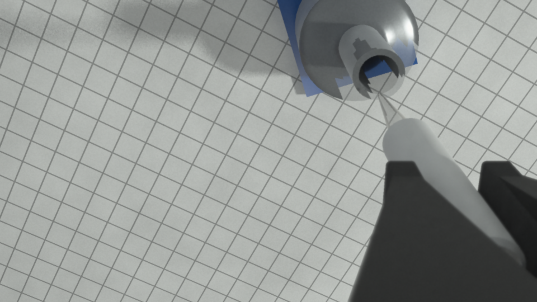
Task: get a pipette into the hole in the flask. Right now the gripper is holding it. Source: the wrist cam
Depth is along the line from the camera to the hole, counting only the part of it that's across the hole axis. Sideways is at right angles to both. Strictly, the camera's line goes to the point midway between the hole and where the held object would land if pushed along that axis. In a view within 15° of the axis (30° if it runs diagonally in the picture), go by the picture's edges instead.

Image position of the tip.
[380, 95]
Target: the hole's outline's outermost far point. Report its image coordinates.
[388, 90]
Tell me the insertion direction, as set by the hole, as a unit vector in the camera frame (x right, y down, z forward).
[0.00, -0.38, 0.92]
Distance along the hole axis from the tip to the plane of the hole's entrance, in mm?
5.7 mm
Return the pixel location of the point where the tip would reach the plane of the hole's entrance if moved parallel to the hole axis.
[377, 90]
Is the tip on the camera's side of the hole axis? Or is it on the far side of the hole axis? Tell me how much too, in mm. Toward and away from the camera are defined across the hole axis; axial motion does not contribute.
4.4 mm to the far side
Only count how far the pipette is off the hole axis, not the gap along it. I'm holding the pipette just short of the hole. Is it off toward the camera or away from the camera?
It's off away from the camera.
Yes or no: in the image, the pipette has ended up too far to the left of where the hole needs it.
Yes
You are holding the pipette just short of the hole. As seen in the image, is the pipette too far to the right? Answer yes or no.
No
